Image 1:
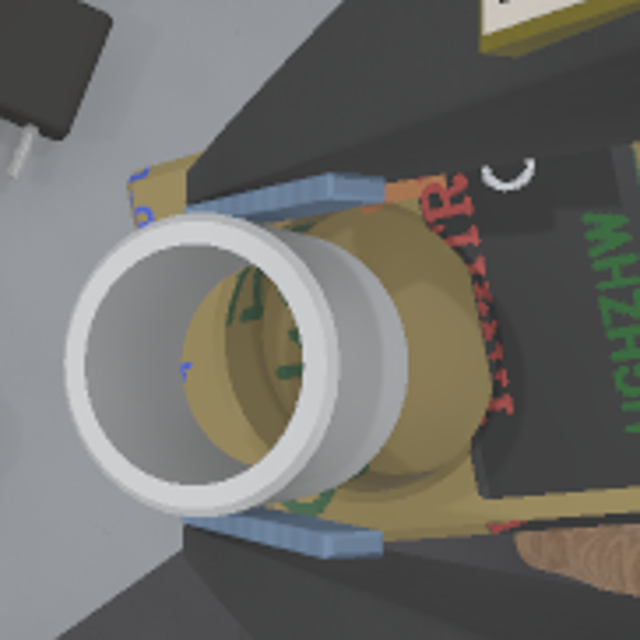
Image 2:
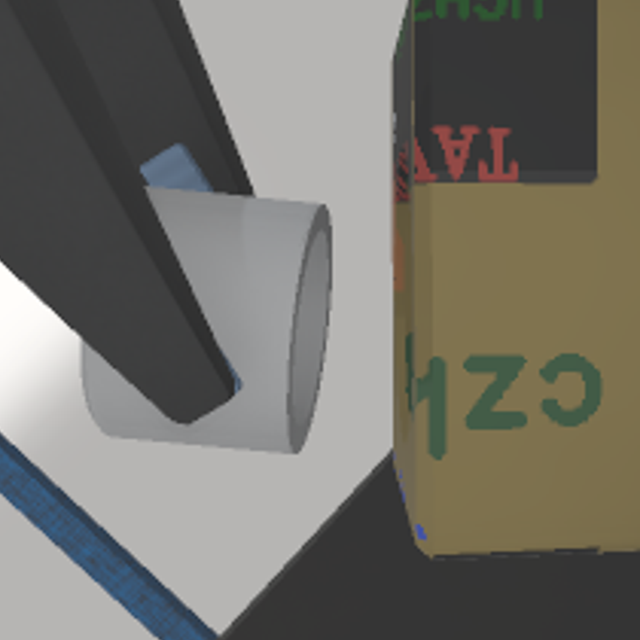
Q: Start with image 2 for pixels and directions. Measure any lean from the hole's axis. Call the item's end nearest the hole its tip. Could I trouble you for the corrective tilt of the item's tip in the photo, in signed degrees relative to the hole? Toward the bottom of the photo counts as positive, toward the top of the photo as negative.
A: -6°
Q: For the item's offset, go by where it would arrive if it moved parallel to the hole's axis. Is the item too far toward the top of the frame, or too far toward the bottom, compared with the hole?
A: Too far toward the bottom
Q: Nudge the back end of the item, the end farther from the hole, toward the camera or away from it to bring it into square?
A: Toward the camera
